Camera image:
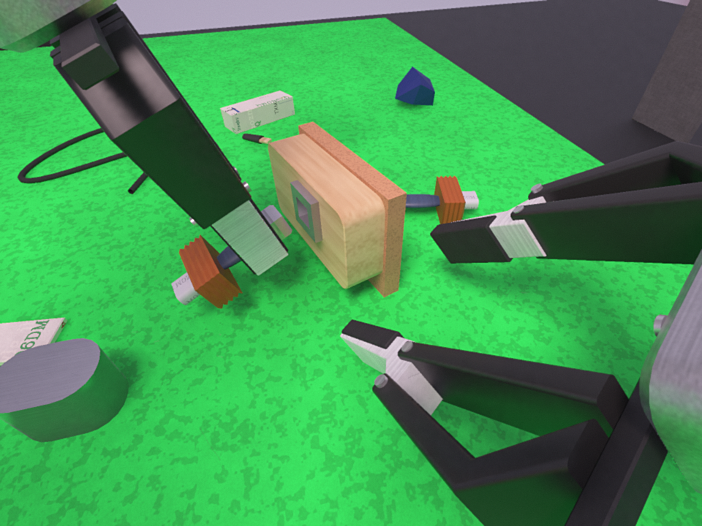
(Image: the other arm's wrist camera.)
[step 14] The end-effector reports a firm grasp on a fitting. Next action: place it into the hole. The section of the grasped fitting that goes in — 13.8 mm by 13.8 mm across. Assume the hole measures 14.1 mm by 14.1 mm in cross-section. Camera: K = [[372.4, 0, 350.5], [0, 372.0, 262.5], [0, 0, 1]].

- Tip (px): (282, 217)
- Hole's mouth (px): (302, 212)
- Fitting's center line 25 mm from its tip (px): (246, 244)
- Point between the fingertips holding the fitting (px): (261, 246)
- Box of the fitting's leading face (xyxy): [273, 205, 292, 229]
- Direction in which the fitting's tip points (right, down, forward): [0.79, -0.61, 0.10]
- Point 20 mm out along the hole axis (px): (269, 224)
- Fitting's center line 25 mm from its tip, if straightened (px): (239, 232)
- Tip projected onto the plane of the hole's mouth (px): (300, 211)
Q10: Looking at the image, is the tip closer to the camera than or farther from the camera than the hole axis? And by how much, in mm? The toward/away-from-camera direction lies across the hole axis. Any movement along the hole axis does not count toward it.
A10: 3.4 mm farther
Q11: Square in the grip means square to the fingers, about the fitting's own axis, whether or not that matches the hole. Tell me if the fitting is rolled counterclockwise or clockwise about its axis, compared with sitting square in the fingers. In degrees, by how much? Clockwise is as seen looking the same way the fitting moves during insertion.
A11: 0.2° clockwise
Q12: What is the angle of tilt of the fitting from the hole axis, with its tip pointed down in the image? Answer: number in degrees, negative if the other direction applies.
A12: -16.7
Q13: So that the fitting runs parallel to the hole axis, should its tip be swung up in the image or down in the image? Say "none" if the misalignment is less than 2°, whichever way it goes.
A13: Down
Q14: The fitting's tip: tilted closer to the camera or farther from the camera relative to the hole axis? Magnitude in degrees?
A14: 11.8° closer
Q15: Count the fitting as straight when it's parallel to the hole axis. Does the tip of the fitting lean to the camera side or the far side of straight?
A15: It leans to the camera side, by 11.8°.
